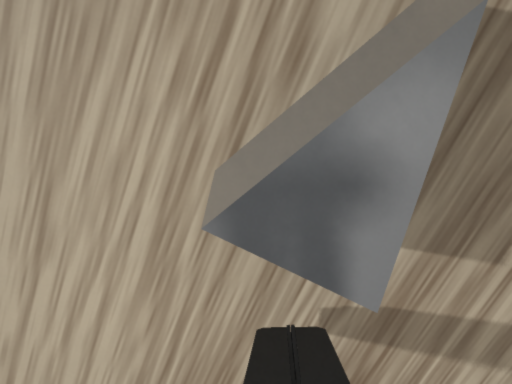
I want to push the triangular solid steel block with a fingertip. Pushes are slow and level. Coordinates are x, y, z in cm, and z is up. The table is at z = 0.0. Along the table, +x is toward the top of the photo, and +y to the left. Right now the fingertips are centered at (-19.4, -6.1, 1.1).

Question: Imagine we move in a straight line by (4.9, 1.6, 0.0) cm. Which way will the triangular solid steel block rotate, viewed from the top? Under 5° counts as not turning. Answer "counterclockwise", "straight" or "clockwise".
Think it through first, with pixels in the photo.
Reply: The push goes from (290, 337) to (217, 147).
In the photo, it goes mostly up.
The center of mass is at (334, 166). Projected to the push's height, it's at (332, 161).
The push's line passes left of the center of mass.
Pushing up, left of the center of mass, turns it clockwise.
Answer: clockwise
